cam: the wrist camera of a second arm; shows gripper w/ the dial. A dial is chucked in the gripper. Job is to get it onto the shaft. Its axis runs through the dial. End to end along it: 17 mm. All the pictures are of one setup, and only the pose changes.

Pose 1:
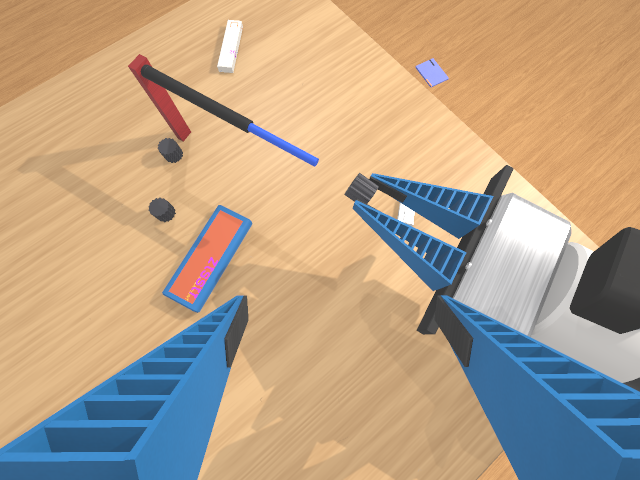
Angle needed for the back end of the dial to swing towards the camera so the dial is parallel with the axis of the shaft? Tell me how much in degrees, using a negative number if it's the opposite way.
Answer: 11
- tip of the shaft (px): [316, 162]

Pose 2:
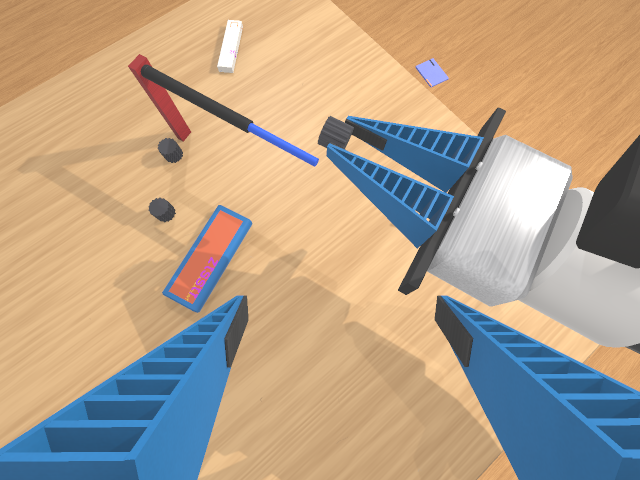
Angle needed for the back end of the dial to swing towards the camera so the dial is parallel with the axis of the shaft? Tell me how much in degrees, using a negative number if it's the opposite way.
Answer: 7
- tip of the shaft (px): [316, 162]

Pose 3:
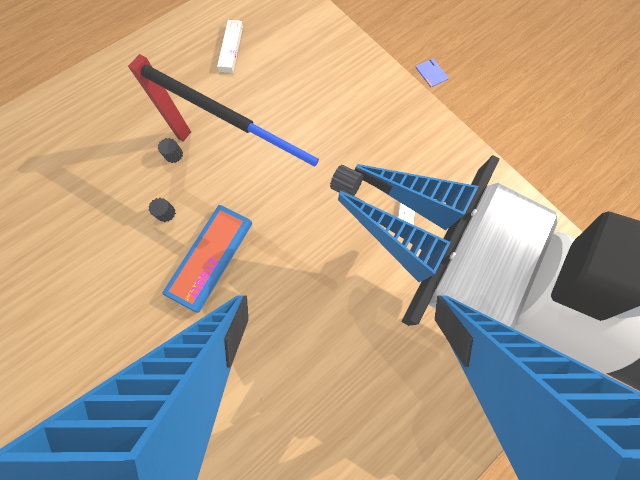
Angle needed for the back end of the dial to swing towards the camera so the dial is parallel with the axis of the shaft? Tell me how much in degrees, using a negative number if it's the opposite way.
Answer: -7
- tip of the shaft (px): [316, 162]

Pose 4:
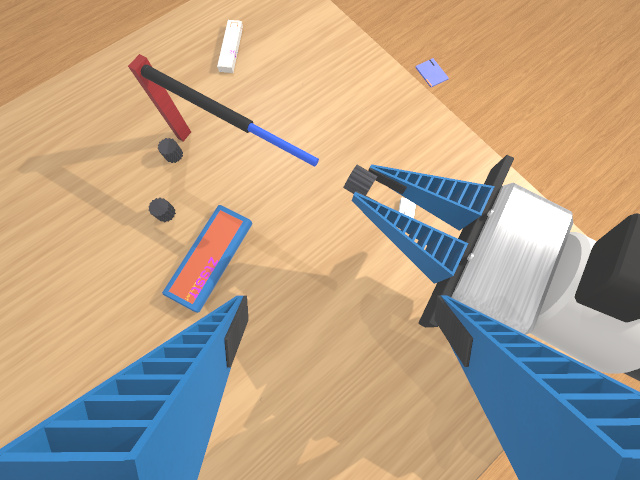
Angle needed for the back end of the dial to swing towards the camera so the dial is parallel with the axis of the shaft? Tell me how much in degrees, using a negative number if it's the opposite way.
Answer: 5
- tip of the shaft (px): [316, 162]

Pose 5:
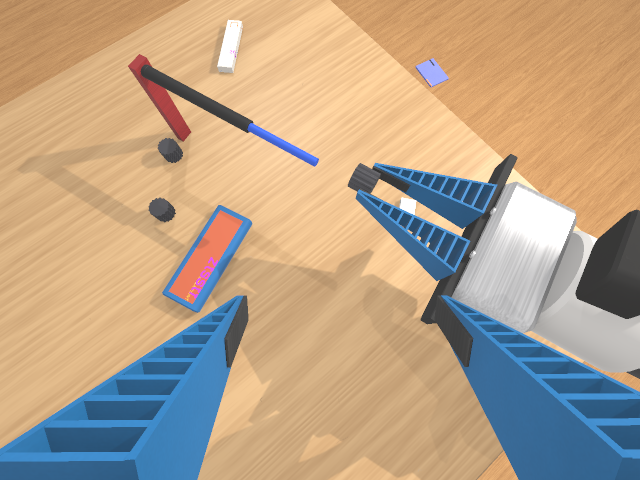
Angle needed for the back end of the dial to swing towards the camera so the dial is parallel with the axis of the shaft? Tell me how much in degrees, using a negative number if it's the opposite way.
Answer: 0
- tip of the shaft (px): [316, 162]

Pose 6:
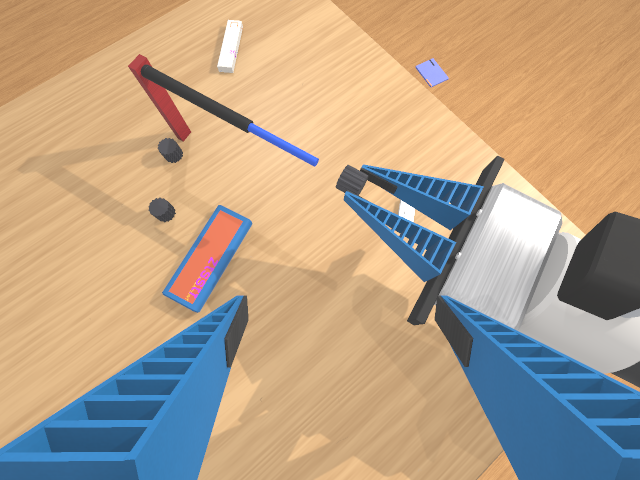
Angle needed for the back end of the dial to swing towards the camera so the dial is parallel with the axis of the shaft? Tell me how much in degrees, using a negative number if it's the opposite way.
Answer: 0
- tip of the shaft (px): [316, 162]

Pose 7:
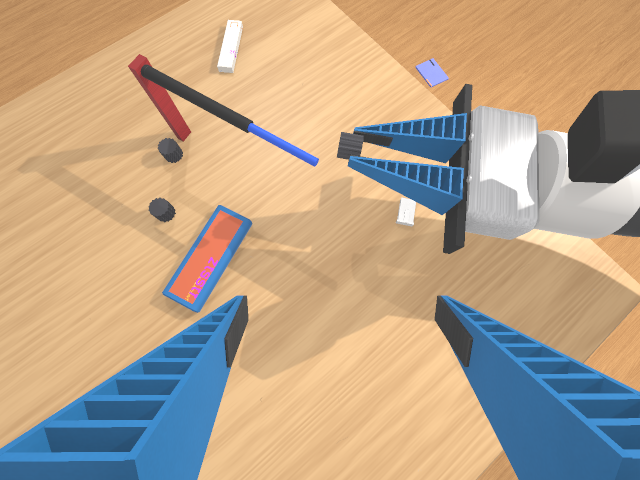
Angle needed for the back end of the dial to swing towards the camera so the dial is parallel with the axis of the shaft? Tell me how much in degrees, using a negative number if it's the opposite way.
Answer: 13
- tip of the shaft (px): [316, 162]

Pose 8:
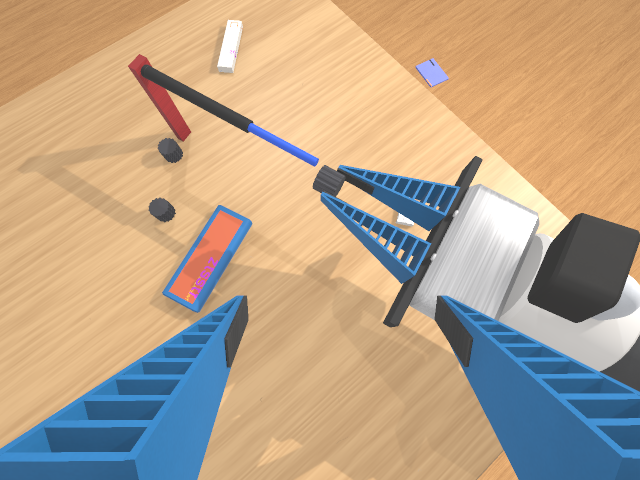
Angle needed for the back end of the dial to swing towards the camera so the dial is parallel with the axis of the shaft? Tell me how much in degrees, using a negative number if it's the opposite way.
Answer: 0
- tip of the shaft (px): [316, 162]
